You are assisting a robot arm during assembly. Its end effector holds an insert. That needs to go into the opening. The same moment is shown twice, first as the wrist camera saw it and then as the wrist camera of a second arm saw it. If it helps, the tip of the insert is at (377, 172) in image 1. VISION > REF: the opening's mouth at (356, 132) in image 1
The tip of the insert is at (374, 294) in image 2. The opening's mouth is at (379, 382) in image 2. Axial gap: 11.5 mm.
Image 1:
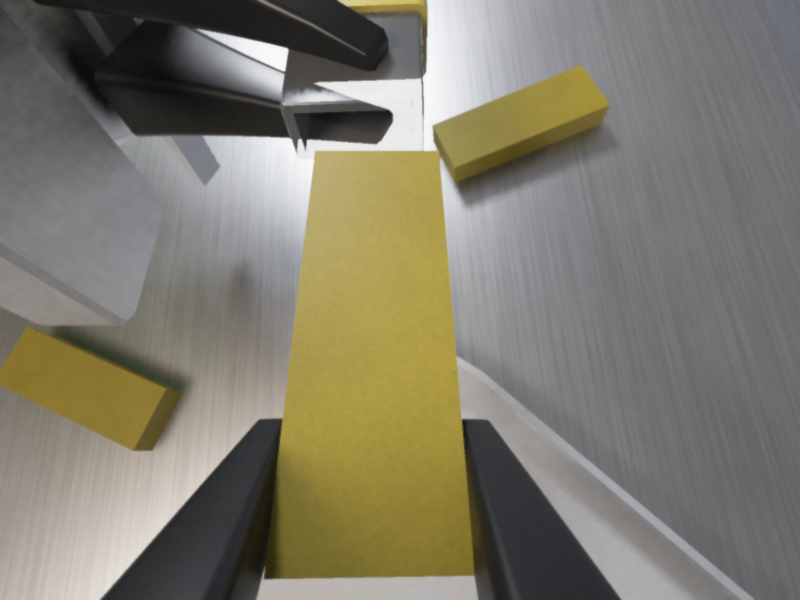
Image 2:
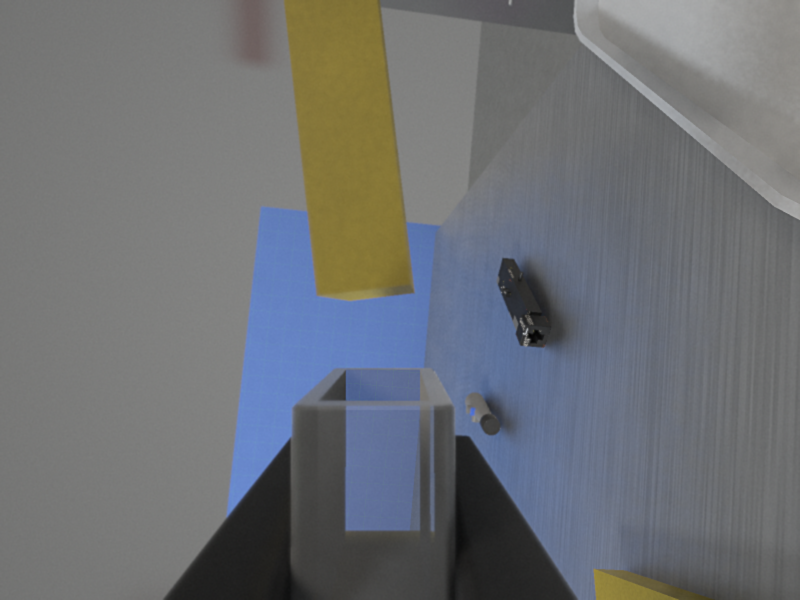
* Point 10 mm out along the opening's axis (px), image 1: (354, 170)
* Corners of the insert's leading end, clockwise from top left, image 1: (314, 150), (439, 150), (434, 192), (322, 192)
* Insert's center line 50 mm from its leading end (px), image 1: (374, 421)
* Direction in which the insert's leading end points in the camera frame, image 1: [-0.01, -0.86, 0.51]
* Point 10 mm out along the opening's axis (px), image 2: (379, 304)
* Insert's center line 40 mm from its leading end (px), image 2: (342, 18)
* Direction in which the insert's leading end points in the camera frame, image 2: [0.12, 0.99, -0.03]
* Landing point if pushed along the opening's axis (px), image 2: (374, 376)
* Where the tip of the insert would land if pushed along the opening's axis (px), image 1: (378, 128)

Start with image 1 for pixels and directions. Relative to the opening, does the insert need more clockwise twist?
No.

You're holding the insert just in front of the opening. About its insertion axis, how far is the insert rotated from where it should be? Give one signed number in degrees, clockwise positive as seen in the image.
+3°

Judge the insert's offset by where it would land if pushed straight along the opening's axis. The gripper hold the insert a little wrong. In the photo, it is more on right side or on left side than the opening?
Right side

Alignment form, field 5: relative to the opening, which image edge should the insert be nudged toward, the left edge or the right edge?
Left edge

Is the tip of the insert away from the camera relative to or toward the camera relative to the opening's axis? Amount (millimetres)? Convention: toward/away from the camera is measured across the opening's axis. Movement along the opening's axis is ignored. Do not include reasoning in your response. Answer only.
Toward, 1.5 mm

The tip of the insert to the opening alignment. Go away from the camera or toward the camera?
Away

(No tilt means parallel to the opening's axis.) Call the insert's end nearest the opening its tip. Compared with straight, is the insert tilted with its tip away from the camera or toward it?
It's tilted with its tip away from the camera.

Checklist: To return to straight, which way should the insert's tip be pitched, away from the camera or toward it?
The tip should be pitched 7° toward the camera.

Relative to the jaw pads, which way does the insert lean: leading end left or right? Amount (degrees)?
Left, 1°

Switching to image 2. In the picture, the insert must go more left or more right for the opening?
More right

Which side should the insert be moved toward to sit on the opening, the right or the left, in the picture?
right
